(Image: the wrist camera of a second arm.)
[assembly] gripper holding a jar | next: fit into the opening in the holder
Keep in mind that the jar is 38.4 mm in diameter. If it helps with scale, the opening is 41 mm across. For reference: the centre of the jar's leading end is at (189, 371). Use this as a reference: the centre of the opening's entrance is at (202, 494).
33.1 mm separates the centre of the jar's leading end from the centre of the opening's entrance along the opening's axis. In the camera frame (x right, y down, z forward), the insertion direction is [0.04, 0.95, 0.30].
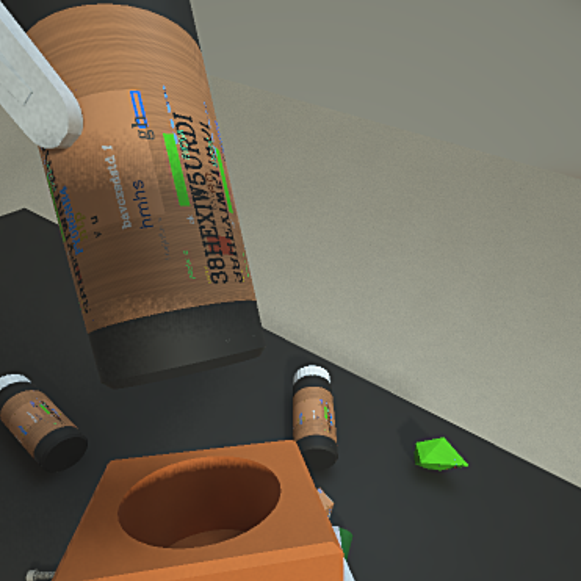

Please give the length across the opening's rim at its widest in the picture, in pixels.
165 px

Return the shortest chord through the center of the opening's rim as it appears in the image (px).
88 px

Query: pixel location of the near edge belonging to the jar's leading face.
(187, 375)

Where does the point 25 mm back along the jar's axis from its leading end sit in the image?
(163, 266)

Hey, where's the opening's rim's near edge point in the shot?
(207, 545)

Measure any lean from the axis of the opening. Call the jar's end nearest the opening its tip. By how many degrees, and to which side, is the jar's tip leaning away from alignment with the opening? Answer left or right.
7 degrees, right

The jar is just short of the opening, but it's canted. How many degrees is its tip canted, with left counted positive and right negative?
-7°

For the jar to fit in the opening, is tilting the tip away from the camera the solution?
Yes

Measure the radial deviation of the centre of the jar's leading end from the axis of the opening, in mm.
0.6 mm

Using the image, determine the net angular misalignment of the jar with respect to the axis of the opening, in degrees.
15 degrees
